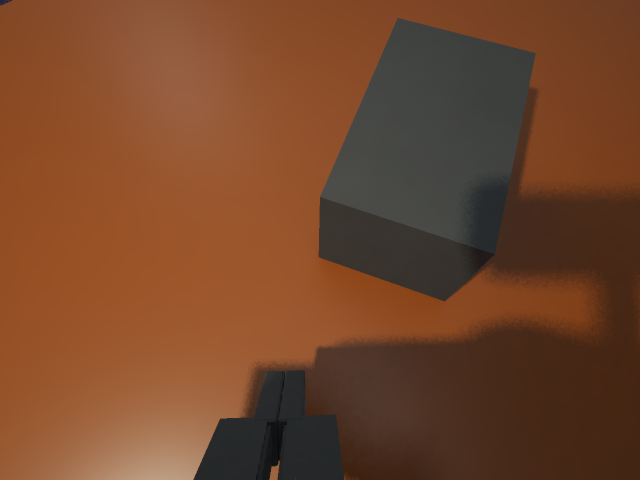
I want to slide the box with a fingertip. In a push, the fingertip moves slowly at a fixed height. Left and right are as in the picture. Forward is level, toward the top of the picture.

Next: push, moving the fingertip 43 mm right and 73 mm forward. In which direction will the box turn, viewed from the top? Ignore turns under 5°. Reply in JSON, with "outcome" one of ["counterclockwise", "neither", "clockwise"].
{"outcome": "neither"}
